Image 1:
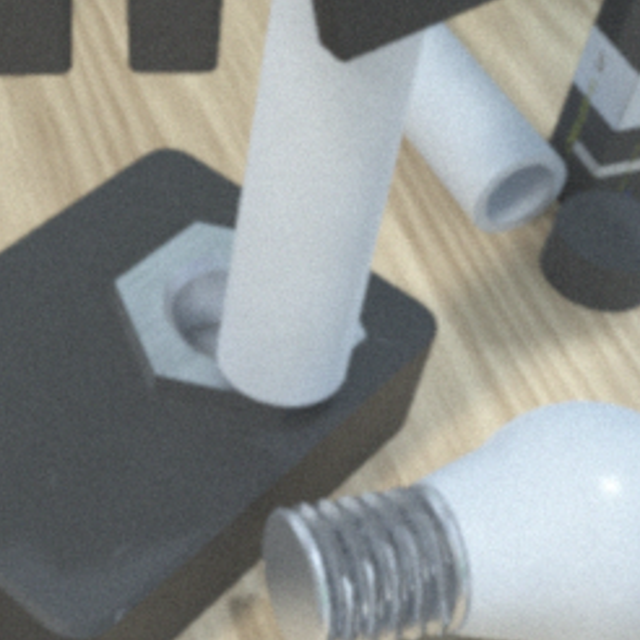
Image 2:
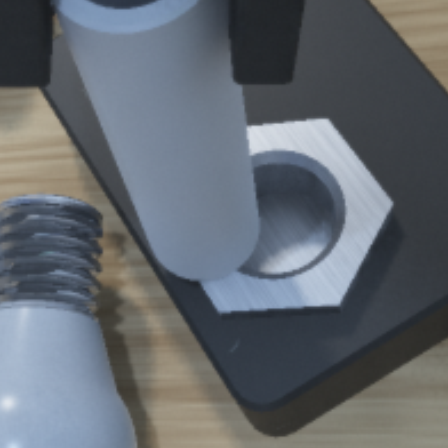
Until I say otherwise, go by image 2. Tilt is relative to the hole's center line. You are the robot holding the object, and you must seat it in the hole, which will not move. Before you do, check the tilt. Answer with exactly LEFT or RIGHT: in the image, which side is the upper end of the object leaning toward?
RIGHT
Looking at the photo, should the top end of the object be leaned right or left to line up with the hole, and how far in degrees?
Left, 4°
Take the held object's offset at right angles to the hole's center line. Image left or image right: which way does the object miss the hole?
Image left
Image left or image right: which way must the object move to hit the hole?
Image right
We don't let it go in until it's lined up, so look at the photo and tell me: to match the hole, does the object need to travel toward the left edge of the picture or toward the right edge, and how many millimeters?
Toward the right edge, 14.3 mm
